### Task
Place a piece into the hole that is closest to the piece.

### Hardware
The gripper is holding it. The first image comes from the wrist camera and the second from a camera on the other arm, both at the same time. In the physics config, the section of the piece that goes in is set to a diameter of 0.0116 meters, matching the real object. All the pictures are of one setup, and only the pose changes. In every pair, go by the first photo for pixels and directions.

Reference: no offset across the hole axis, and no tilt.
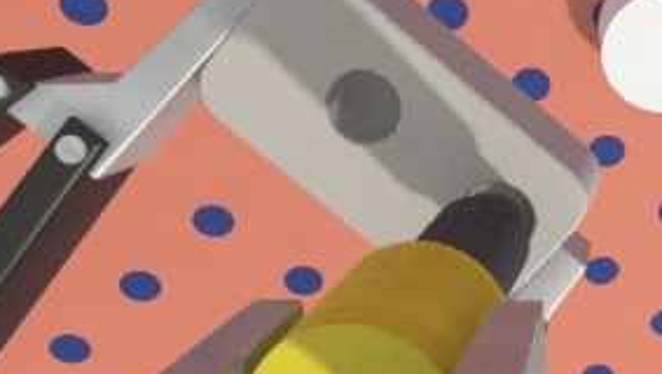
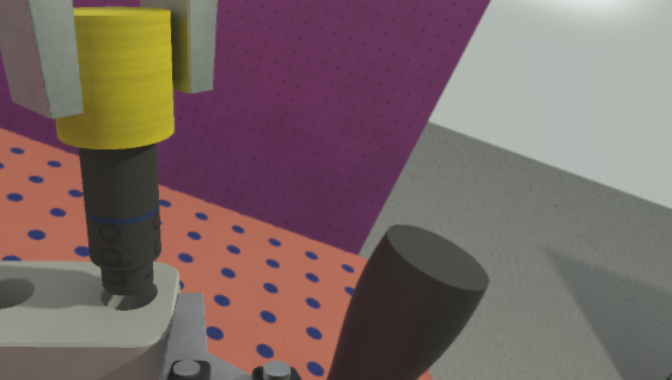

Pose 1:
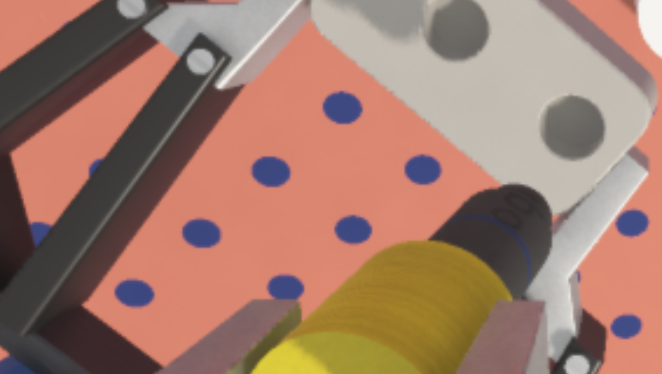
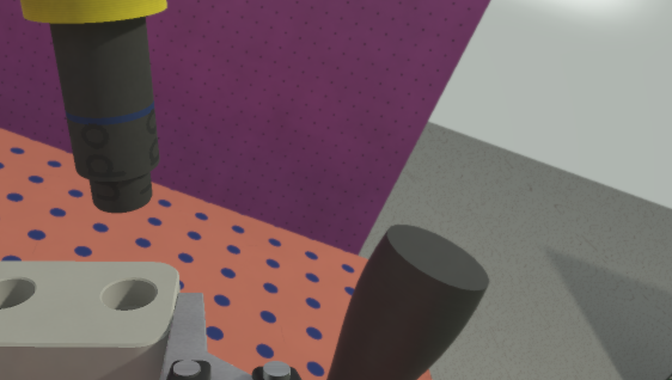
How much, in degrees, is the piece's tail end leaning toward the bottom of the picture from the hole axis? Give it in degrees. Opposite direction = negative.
2
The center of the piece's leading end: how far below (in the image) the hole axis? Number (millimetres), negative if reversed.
7
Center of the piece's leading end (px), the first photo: [518, 215]
